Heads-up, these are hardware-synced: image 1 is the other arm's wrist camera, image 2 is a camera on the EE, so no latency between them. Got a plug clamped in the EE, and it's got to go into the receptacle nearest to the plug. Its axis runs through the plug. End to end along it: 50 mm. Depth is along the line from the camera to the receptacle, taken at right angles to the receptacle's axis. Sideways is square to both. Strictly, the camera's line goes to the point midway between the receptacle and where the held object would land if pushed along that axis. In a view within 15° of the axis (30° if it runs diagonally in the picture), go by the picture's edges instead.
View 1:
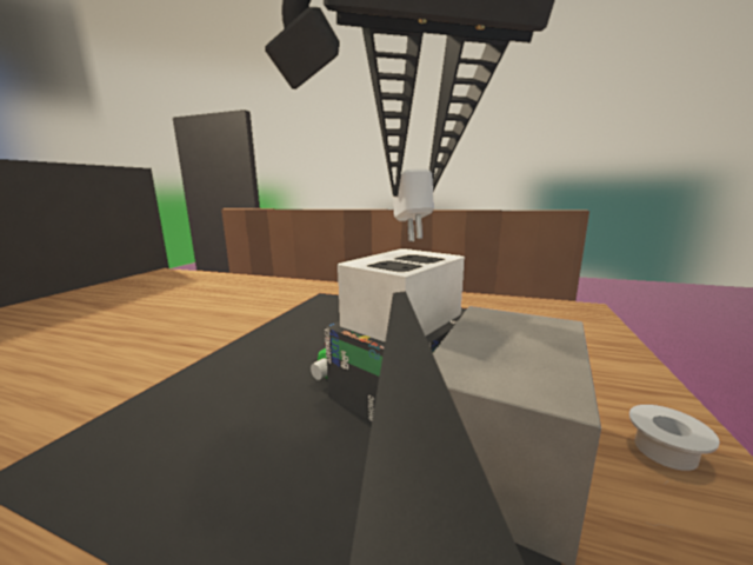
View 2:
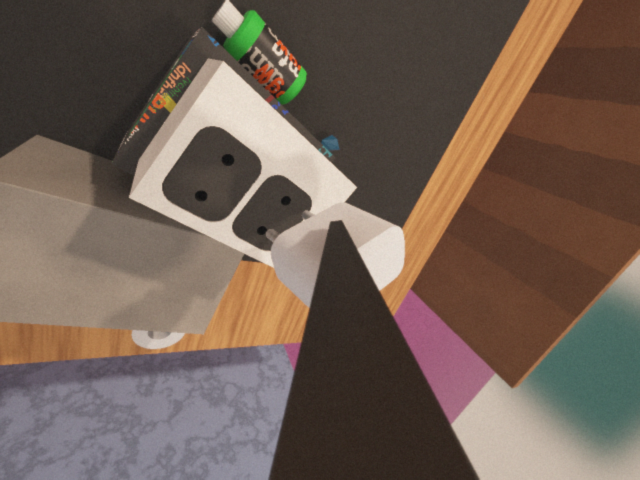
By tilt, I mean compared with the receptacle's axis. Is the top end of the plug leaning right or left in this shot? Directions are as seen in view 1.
Left.
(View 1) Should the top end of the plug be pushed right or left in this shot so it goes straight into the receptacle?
Right.
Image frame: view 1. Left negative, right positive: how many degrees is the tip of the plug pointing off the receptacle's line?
5°
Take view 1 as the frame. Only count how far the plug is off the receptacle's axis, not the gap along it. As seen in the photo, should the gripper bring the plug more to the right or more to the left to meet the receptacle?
It should bring it more to the right.
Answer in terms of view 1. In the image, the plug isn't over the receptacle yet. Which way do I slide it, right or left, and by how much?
Right, 3 mm
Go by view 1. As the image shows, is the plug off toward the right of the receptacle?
No
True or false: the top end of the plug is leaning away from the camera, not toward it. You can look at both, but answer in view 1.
True
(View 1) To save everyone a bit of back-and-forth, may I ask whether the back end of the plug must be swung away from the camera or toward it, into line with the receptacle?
Toward
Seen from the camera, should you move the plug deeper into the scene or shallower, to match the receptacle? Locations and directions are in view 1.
Shallower
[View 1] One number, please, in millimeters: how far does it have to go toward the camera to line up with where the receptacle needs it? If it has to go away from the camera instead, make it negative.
+2 mm
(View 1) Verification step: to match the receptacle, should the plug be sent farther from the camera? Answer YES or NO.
NO
